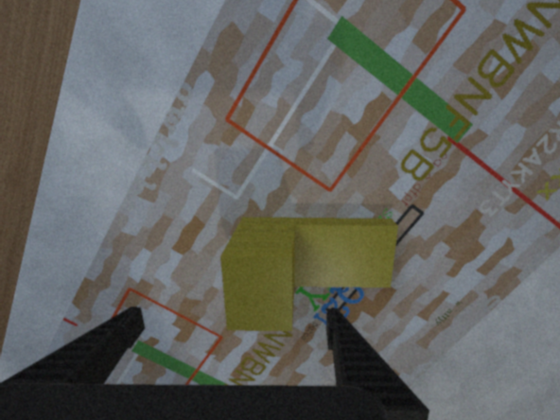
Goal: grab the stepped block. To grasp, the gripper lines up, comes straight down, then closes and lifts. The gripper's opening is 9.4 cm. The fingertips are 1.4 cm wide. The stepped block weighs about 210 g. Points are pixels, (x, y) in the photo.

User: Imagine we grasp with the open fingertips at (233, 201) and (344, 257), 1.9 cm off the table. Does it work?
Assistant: No.
